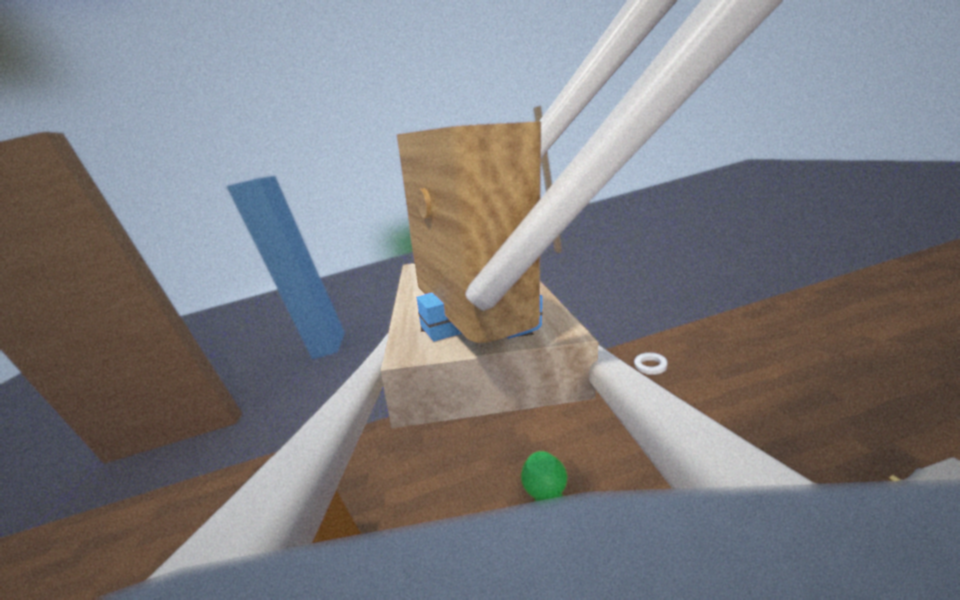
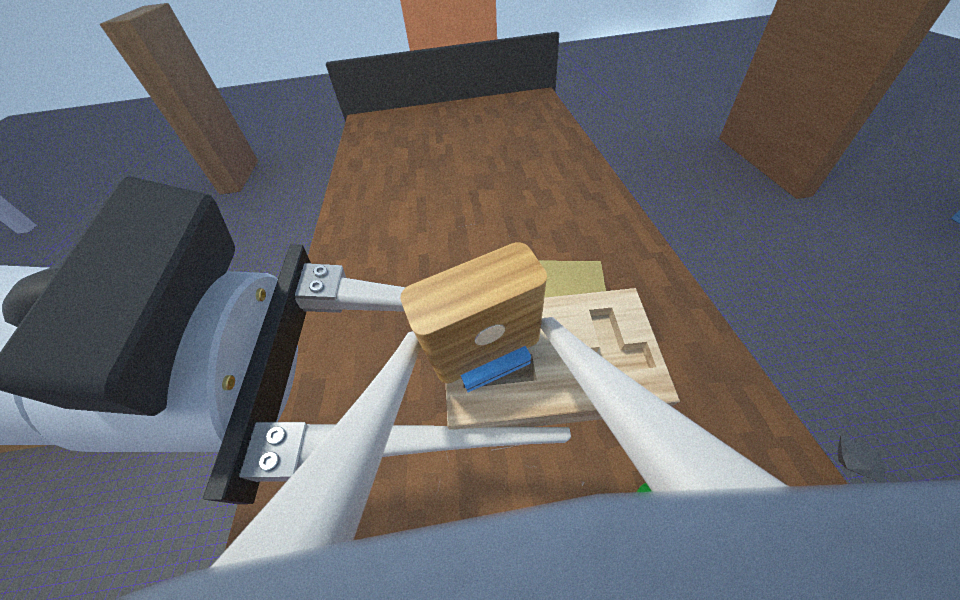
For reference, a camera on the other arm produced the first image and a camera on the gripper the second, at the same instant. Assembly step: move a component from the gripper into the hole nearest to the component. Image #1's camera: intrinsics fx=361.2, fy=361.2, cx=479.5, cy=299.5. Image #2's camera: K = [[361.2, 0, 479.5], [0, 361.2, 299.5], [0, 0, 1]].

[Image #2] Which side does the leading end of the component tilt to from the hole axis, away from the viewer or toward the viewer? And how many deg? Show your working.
If it were straight, the component would be seen about 24° from end-on
It's seen about 24° from end-on
Its rear end leans 24 - 24 = 0°
Final answer: 0 degrees
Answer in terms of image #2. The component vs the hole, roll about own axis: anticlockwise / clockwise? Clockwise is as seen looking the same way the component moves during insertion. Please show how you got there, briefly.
Across its leading end, its midline runs from (456, 363) to (513, 338)
Matched to the hole, that would run from (454, 354) to (516, 346)
So it's rolled about 18° anticlockwise
Final answer: Anticlockwise
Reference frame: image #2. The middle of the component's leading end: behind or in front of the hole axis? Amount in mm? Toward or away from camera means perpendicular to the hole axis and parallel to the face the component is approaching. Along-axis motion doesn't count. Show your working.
Image #2: leading end at (485, 350), hole at (495, 350)
Image #1: leading end at (472, 322), hole at (471, 318)
Let g be the gap along the axis, d the offset away from image #2's camera, and s the offset to the right in image #2
s ≈ -4.1 mm
In image #2 it looks 0.0 mm out along the axis: 0.4 g + 0.92 d + 0.03 s = 0.0
In image #1 it looks -1.2 mm out along the axis: 0.91 g + 0.41 s = -1.2
Solving: g = 0.5 mm, d = -0.1 mm
Final answer: In front, 0.1 mm
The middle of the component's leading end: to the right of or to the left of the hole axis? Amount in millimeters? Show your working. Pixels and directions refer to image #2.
Leading end at (485, 350), hole at (495, 350)
Gap along the axis ≈ 0.6 mm
Pushed straight in, it lands at (485, 351)
Its miss has a component of 10.4 px to the left
Scale that way ≈ 2.52 px/mm
Offset = 10.4 / 2.52 = 4.1 mm
Final answer: Left, 4.1 mm
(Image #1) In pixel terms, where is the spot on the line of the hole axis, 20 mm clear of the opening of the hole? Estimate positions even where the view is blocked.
(465, 247)
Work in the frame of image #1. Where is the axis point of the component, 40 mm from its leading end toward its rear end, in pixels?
(459, 160)
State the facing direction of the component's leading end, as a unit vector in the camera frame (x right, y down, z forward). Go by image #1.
[0.06, 0.91, 0.41]
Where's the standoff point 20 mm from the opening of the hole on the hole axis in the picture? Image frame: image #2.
(495, 327)
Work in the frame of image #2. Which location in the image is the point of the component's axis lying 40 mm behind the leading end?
(475, 297)
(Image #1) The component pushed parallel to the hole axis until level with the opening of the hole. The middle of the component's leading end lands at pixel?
(472, 324)
